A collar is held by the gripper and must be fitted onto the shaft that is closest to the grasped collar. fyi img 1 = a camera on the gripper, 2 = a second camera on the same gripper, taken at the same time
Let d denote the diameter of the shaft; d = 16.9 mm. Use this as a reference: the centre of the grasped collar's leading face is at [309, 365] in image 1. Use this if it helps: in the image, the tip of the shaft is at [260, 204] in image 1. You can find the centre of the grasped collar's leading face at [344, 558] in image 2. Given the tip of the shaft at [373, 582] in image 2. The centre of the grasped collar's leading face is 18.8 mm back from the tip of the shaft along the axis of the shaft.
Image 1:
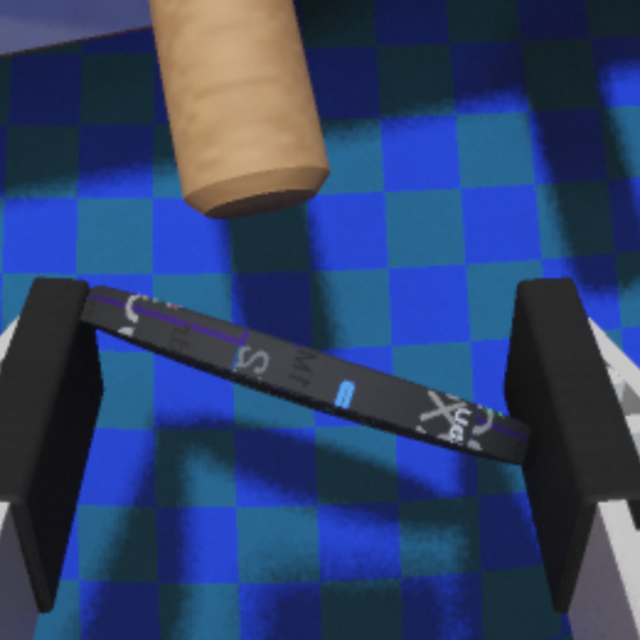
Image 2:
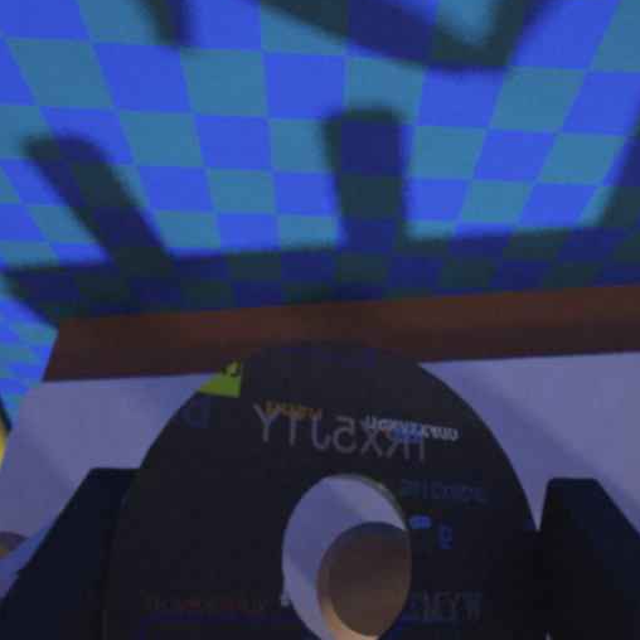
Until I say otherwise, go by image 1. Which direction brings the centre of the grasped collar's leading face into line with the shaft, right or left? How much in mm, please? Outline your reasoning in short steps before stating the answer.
Leading end at [309, 365], shaft at [260, 204]
Gap along the axis ≈ 18.8 mm
Pushed straight on, it lands at [275, 203]
Its miss has a component of 14.2 px right
Scale that way ≈ 8.89 px/mm
Offset = 14.2 / 8.89 = 1.6 mm
Final answer: Left, 1.6 mm

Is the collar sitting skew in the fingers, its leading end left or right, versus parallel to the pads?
Right

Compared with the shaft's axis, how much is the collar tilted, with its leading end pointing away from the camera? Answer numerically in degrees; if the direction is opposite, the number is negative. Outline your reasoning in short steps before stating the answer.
If it were straight, the collar would be seen about 89° from end-on
It's seen about 87° from end-on
Its back end leans 89 - 87 = 2° toward the camera, so its leading end points away from the camera
Final answer: 2

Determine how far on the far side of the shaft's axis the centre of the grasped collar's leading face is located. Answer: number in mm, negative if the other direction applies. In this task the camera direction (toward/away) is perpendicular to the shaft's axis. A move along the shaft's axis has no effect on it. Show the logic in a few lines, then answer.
Leading end at [309, 365], shaft at [260, 204]
Gap along the axis ≈ 18.8 mm
Pushed straight on, it lands at [275, 203]
Its miss has a component of 1.1 px away from the camera
Scale that way ≈ 1.57 px/mm
Offset = 1.1 / 1.57 = 0.7 mm
Final answer: 0.7
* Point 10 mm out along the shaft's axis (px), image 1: [278, 291]
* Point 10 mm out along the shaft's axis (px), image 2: [366, 574]
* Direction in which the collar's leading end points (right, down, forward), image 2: [-0.41, 0.48, 0.78]
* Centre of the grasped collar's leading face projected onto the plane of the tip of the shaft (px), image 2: [362, 577]
